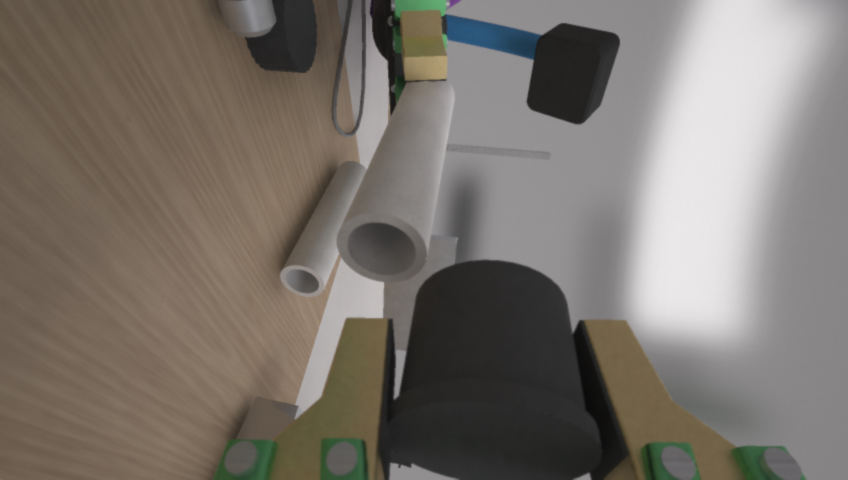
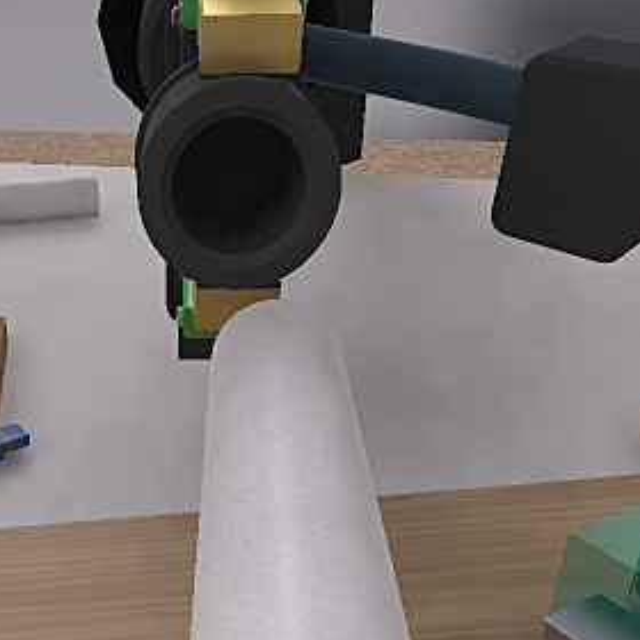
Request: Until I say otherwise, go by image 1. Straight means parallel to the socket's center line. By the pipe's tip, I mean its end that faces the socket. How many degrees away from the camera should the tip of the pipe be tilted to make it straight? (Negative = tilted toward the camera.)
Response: 4°
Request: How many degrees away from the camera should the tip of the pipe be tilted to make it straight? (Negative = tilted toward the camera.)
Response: 4°
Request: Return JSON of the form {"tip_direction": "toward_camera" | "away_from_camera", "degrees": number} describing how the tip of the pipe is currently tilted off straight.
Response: {"tip_direction": "toward_camera", "degrees": 4}
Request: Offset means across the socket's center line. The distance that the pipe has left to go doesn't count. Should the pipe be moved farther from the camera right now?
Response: Yes
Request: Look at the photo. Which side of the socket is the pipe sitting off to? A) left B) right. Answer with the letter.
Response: A
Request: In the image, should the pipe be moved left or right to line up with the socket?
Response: Right
